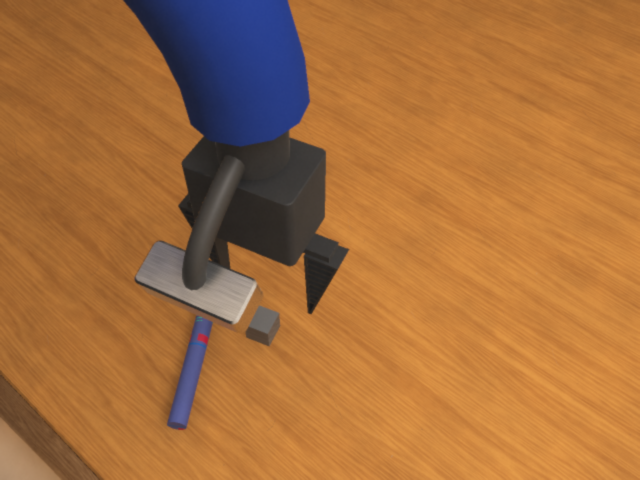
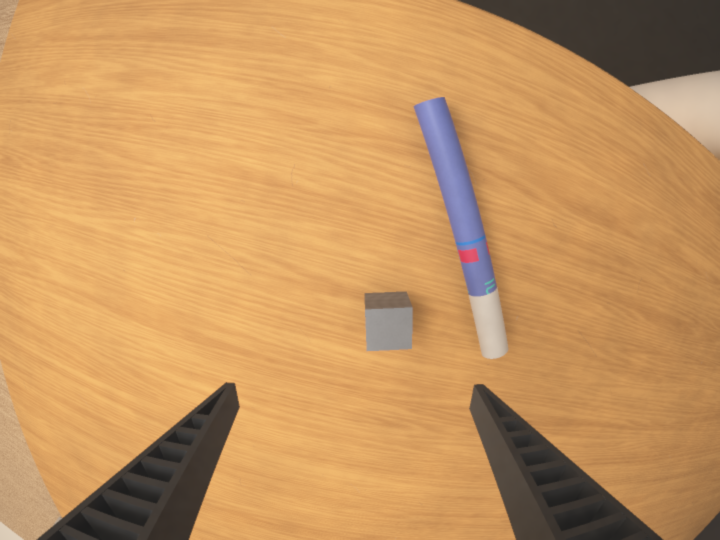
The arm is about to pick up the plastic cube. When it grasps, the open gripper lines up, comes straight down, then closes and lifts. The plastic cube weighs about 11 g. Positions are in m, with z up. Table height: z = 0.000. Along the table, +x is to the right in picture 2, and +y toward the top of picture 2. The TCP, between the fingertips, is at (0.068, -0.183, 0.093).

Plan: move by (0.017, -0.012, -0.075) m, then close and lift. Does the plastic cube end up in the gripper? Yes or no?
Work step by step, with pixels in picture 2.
Open fingertips: (316, 328) and (458, 328)
Their height above the table: 0.018 m
Way in: clear.
The fingers overlap it by 0.005 m from their tips.
Width at the pads: 0.022 m
Once gripped, the pads press on it head-on.
Weight: about 11 g
Center of mass: (387, 320), 0.002 m horizontally from the middle of where it's gripped
The pads can hold that.
Answer: Yes
